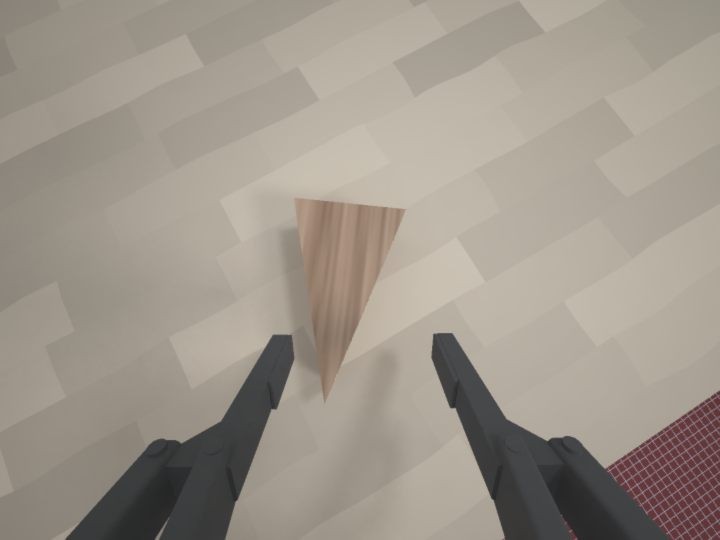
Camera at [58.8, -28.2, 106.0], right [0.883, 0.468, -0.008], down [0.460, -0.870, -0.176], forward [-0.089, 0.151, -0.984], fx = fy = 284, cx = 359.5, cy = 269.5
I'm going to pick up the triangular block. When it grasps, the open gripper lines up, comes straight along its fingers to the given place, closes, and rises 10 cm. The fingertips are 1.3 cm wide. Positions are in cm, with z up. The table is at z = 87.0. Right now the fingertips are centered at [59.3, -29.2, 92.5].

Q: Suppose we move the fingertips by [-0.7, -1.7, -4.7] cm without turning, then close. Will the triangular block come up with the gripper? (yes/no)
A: yes

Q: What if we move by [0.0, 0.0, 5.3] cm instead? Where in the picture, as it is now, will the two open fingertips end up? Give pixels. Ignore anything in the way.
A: [248, 363] and [477, 361]

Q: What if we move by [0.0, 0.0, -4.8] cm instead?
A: [311, 339] and [413, 338]

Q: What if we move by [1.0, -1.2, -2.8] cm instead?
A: [310, 369] and [426, 368]
